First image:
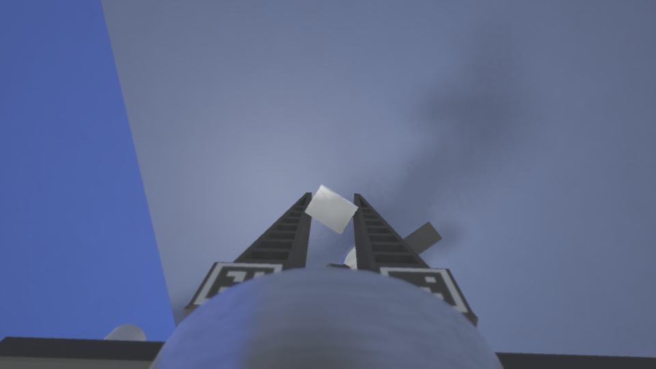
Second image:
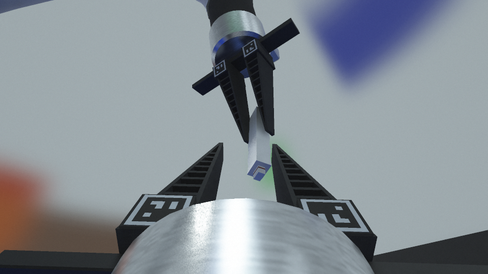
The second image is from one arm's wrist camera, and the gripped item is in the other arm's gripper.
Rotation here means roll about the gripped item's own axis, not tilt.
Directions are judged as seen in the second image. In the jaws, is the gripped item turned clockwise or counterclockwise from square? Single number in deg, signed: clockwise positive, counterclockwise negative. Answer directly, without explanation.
-31

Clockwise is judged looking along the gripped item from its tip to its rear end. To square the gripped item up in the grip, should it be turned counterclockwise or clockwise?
clockwise

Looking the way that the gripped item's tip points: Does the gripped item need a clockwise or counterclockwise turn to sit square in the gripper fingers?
counterclockwise
